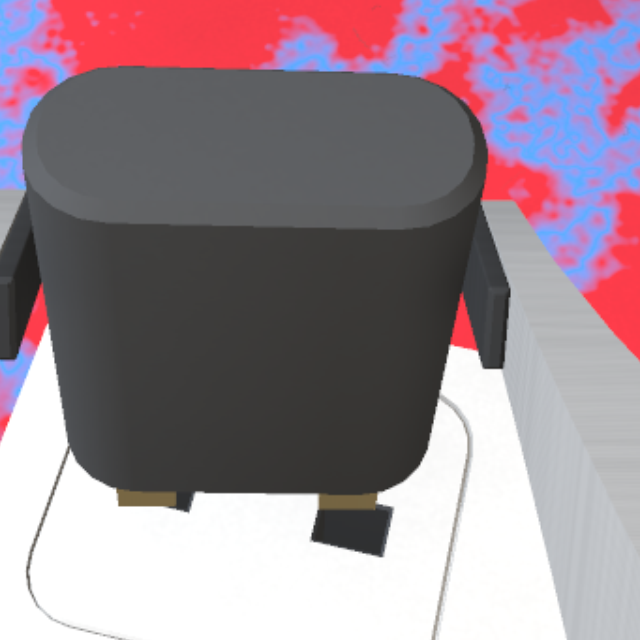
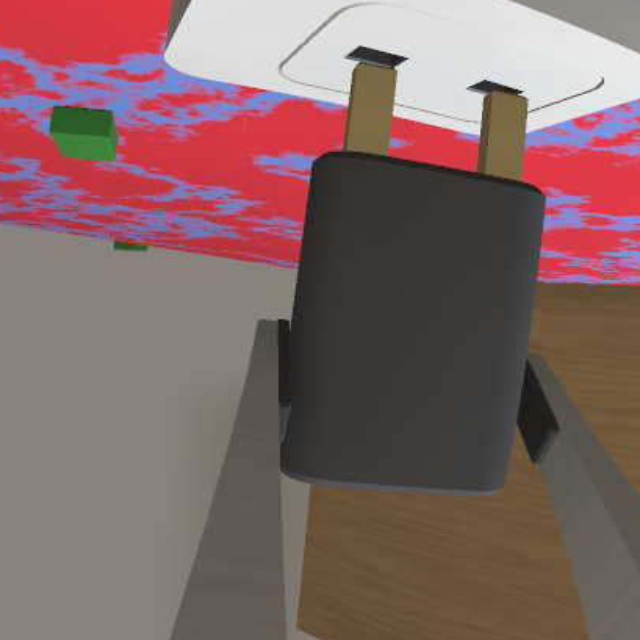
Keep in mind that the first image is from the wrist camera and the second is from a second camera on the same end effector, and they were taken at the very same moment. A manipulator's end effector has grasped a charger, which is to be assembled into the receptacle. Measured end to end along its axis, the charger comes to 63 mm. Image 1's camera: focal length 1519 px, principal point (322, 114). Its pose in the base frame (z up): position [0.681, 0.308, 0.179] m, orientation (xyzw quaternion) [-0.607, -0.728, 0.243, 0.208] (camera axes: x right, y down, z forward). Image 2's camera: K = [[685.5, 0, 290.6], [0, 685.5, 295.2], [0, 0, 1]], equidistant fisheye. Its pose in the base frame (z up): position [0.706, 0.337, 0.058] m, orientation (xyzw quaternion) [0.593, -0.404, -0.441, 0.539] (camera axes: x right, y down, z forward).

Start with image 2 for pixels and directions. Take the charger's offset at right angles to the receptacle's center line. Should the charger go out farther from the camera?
No
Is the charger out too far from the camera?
Yes
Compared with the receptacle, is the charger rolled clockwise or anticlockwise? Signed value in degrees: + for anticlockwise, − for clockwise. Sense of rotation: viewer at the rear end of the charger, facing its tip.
14
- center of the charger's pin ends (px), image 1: (247, 493)
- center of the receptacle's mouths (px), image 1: (256, 501)
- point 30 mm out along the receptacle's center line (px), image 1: (247, 375)
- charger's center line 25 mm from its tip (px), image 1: (250, 378)
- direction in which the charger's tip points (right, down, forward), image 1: [-0.05, 0.64, 0.77]
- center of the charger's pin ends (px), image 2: (442, 81)
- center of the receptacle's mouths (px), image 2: (438, 74)
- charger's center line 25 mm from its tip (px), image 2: (425, 236)
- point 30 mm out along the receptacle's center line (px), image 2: (427, 263)
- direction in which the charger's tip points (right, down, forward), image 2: [0.13, -0.99, -0.01]
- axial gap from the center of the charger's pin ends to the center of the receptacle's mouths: 0.8 mm
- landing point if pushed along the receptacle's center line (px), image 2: (442, 76)
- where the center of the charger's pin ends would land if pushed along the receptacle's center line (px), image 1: (247, 495)
